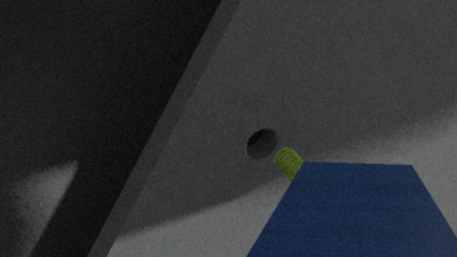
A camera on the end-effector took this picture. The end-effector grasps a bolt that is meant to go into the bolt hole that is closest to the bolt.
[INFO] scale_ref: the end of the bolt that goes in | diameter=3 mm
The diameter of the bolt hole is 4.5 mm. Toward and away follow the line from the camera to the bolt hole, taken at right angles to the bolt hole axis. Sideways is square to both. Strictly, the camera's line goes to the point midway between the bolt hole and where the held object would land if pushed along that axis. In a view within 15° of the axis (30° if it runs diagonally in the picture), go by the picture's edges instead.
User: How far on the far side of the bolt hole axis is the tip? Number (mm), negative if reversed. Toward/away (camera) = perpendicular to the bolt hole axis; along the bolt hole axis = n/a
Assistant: 1

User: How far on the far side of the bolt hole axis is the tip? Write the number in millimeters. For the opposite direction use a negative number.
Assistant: 1

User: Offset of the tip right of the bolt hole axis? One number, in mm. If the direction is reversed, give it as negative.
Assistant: 1

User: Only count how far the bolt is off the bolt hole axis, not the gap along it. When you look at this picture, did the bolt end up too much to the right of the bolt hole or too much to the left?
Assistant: right

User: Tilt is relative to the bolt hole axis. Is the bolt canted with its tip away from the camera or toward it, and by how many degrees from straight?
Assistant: Tip toward the camera, 7°

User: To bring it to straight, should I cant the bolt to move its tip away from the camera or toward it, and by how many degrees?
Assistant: Tip away from the camera, 7°

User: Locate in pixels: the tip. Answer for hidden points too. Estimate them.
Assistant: (283, 156)

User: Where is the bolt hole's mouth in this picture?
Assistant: (263, 145)

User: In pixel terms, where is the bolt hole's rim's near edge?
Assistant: (254, 136)

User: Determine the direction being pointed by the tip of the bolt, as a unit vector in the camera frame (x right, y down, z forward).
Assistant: [-0.57, -0.42, 0.71]

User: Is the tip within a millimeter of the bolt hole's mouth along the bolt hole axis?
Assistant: No
